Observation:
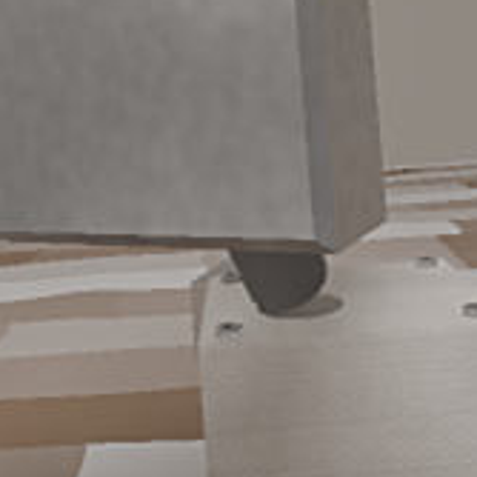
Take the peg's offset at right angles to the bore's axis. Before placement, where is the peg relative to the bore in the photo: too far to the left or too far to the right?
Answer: It's too far to the left.
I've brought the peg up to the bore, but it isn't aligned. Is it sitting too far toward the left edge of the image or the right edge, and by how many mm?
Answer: The left edge, 1.8 mm
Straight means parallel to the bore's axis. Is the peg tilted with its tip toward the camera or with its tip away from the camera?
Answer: It's tilted 31° with its tip away from the camera.
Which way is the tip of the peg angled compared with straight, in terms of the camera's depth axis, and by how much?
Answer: Away from the camera, 31°
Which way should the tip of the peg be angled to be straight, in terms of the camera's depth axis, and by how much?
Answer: Toward the camera, 31°
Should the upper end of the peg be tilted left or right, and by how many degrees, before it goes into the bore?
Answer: Right, 14 degrees
